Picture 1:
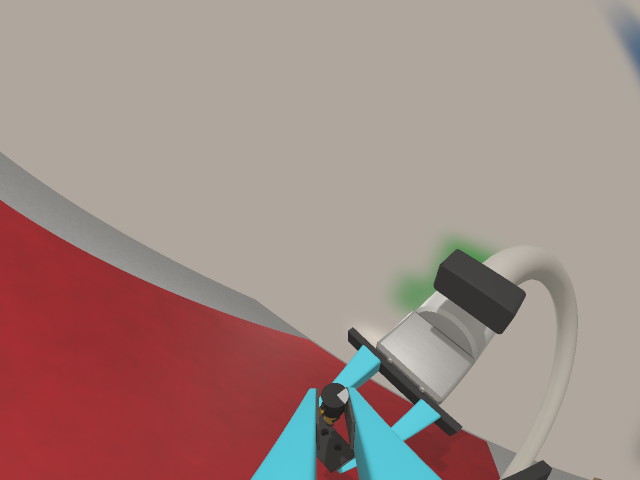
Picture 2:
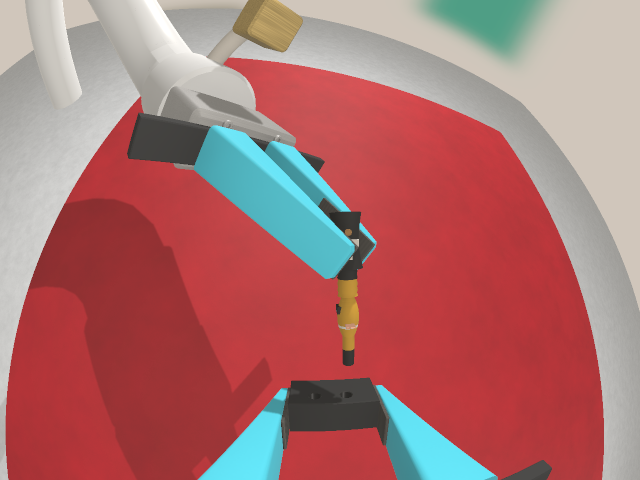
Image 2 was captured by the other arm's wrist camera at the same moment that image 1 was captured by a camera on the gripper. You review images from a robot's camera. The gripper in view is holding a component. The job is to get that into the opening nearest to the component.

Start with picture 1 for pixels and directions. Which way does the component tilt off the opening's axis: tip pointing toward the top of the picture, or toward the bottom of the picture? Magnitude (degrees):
0 deg
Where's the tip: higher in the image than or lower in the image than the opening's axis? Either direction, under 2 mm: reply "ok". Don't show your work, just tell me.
Higher
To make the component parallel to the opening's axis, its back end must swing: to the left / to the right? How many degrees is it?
3 deg left
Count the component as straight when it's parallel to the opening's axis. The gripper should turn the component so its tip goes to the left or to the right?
So the tip goes to the right.
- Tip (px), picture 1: [330, 423]
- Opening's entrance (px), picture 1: [324, 432]
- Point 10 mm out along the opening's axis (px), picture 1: [324, 430]
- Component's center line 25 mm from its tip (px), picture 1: [331, 414]
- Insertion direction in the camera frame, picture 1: [0.06, 0.77, 0.64]
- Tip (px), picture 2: [348, 363]
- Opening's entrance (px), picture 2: [346, 394]
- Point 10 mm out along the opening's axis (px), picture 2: [346, 375]
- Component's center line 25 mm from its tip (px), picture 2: [347, 305]
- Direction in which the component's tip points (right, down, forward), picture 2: [0.04, 1.00, 0.05]
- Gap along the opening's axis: 18.5 mm
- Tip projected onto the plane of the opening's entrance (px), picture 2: [347, 400]
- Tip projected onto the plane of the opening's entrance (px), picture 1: [330, 428]
